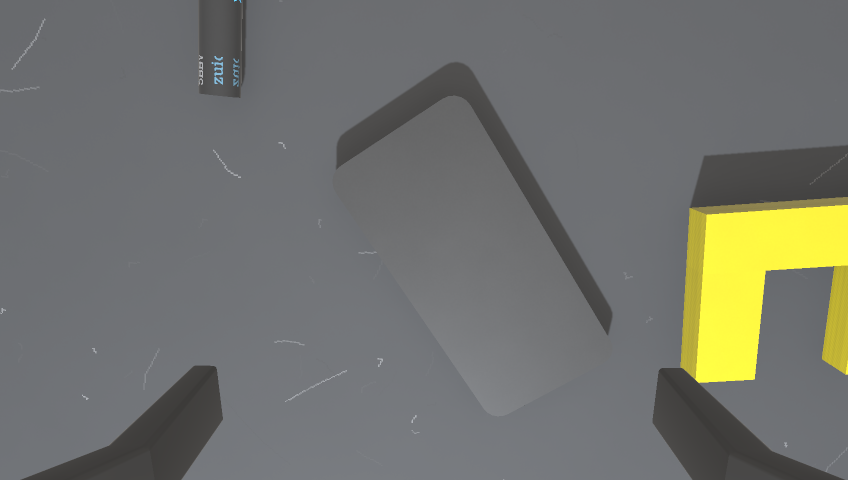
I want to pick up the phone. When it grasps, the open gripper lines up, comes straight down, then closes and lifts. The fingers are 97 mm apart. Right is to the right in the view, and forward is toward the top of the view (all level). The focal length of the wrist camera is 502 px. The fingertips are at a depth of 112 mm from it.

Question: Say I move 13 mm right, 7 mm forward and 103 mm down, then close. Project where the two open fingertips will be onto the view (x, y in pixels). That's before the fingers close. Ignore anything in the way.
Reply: (351, 244) and (584, 244)

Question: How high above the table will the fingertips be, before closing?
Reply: 15 mm

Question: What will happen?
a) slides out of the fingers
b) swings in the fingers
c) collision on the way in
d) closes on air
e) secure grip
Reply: d
